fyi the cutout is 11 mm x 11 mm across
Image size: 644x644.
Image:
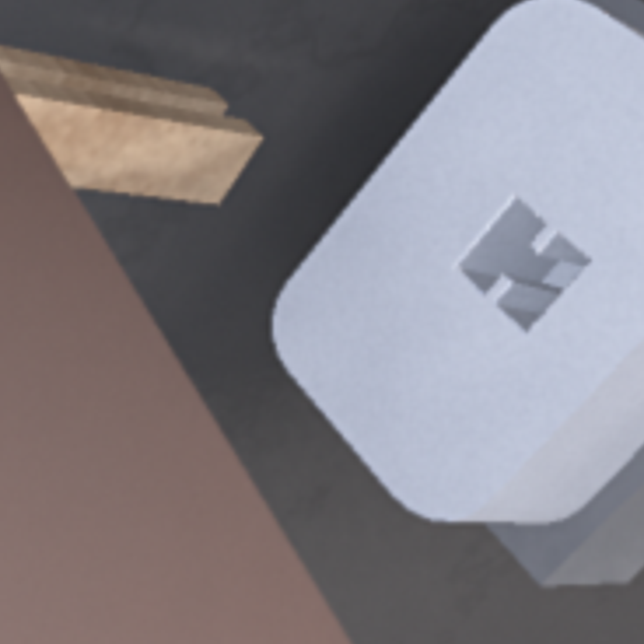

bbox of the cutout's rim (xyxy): [456, 203, 587, 324]
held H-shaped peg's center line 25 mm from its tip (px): (61, 120)

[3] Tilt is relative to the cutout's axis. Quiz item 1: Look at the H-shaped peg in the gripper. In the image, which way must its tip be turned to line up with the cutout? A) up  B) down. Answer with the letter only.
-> B

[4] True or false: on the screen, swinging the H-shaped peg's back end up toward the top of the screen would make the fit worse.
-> False
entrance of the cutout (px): (519, 263)
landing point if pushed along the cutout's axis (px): (361, 188)

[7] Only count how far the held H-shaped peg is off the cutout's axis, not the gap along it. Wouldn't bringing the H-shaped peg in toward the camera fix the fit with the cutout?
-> Yes

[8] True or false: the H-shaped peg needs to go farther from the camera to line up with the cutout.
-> False

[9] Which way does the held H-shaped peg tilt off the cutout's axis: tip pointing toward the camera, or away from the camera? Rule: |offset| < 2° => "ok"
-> ok
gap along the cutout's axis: 0.0305 m

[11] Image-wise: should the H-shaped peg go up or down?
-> Down
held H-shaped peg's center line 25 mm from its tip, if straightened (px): (64, 101)
